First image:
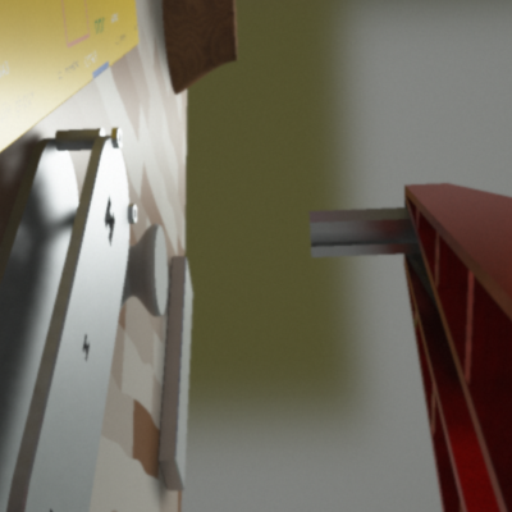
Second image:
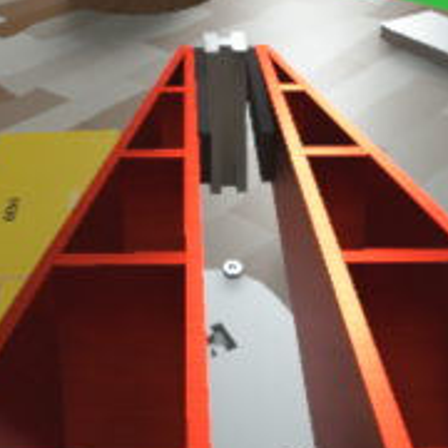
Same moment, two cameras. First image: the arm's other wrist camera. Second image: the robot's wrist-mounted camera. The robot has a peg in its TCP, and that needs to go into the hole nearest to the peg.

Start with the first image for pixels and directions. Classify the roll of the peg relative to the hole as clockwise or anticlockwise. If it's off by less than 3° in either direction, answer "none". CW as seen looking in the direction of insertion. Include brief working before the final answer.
Across its leading end, its midline runs from [309, 216] to [311, 250]
Matched to the hole, that would run from [309, 221] to [310, 246]
So it's rolled about 26° clockwise
=> clockwise
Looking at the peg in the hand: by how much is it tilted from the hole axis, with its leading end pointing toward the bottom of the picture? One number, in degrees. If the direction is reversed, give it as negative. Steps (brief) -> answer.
Leading end at [310, 233]
20 mm back along its center line: [406, 230]
If it were straight, that would be at [405, 230]
The difference has a component of 0.1 px toward the top of the picture
At about 4.78 px/mm, that's 0.1 / 4.78 = 0.0 mm
Its tail end leans asin(0.0 / 20) = 0° that way
=> 0
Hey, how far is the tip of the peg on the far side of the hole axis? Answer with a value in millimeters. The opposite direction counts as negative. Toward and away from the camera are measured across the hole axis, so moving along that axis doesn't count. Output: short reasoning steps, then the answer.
The first image: leading end at [310, 233], hole at [109, 220]
The second image: leading end at [227, 181], hole at [213, 340]
Let g be the gap along the axis, d the offset away from the first image's camera, and s the offset downward in the first image
s ≈ 4.6 mm
In the first image it looks 41.8 mm out along the axis: 0.98 g + 0.21 d = 41.8
In the second image it looks 28.7 mm out along the axis: 0.74 g + 0.64 d - 0.2 s = 28.7
Solving: g = 43.5 mm, d = -4.0 mm
=> -4.0
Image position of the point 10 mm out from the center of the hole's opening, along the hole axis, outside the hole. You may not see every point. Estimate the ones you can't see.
[154, 218]
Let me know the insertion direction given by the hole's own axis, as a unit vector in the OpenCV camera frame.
[-1.00, 0.04, 0.04]
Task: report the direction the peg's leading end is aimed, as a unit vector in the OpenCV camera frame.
[-0.99, 0.05, 0.11]
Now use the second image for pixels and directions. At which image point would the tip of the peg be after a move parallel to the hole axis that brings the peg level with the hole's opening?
[228, 358]
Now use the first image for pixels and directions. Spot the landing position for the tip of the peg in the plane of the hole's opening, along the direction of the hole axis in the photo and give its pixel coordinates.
[106, 241]
